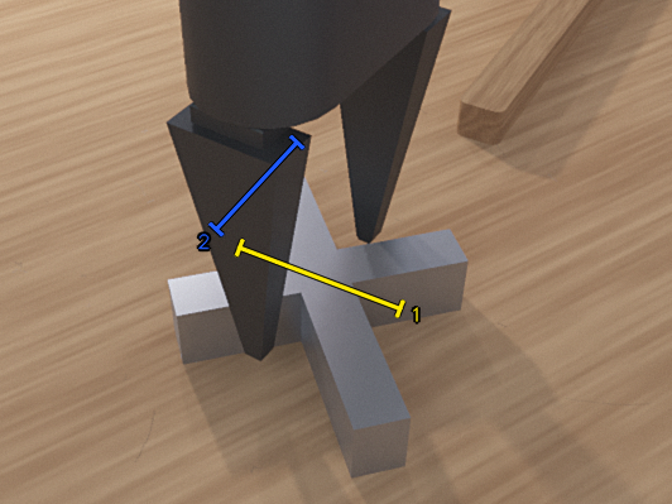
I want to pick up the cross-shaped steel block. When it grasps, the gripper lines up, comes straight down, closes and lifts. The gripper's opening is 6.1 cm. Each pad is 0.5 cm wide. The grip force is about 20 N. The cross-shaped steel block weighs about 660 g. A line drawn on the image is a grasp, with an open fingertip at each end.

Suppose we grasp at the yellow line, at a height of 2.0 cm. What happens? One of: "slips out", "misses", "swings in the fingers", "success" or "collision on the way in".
success
